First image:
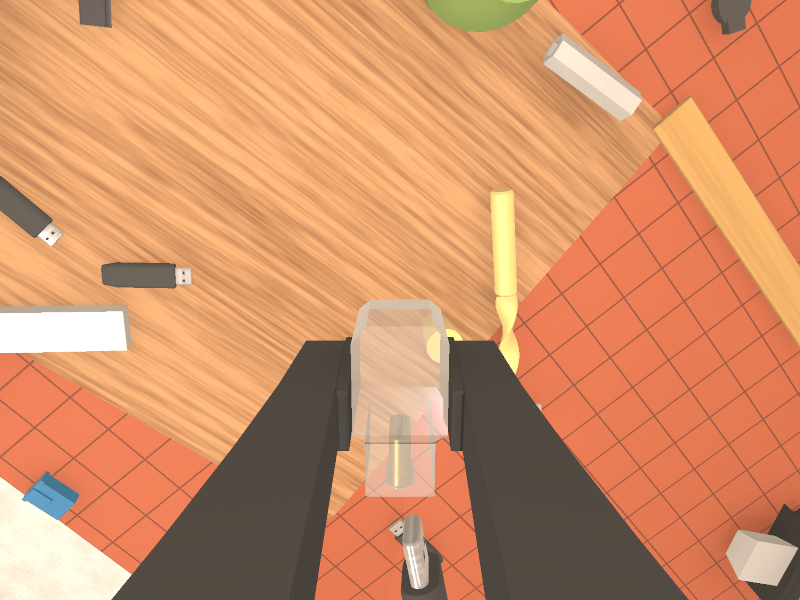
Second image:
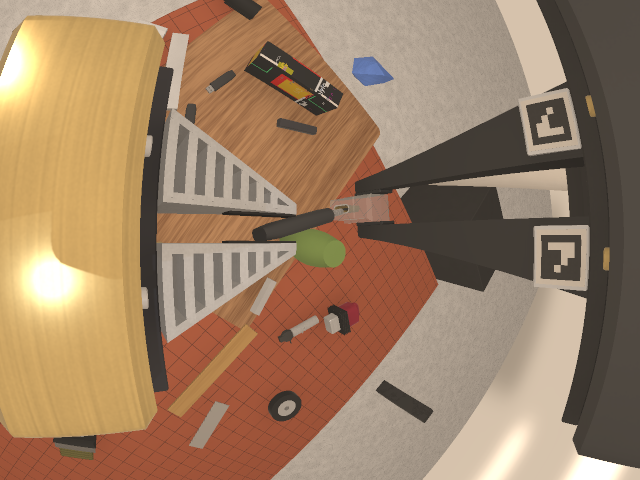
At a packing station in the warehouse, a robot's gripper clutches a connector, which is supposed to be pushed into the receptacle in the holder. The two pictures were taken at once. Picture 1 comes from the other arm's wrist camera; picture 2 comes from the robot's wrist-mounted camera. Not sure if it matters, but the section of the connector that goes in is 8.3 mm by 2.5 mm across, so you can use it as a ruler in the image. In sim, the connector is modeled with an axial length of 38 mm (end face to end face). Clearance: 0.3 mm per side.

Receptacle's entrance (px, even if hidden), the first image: (400, 470)
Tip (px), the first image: (411, 528)
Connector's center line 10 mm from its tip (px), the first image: (424, 590)
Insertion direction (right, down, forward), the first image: [0.00, -0.97, -0.24]
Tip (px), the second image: (336, 212)
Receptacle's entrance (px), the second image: (341, 209)
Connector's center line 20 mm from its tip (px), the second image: (299, 222)
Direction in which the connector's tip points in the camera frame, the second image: [0.72, -0.26, 0.65]
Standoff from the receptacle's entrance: 7 mm
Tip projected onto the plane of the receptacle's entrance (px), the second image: (348, 212)
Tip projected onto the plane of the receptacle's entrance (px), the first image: (411, 485)
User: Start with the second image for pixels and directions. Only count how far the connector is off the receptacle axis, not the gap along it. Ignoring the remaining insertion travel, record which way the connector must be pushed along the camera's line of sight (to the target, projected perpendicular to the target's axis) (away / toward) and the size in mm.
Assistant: Away, 4 mm
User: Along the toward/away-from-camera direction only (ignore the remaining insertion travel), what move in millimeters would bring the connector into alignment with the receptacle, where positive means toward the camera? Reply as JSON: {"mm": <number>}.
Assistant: {"mm": -4}
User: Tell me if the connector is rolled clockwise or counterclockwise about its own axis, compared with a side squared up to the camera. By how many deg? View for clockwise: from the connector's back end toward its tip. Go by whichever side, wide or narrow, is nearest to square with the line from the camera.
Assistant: 4° clockwise
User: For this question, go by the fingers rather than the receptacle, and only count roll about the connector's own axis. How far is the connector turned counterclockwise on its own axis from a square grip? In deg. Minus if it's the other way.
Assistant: 3
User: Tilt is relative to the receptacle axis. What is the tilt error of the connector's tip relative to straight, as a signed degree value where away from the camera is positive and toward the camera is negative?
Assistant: +4°
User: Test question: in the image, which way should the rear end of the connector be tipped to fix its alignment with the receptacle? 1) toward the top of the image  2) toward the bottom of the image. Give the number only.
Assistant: 1
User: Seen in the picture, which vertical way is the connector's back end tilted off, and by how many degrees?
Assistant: Down, 11°
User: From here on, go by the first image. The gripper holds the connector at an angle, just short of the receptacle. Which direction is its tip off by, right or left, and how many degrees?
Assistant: Left, 11 degrees
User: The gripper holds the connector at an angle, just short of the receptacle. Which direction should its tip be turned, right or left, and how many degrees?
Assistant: Right, 11 degrees
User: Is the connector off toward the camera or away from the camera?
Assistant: toward the camera
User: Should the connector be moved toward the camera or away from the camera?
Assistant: away from the camera
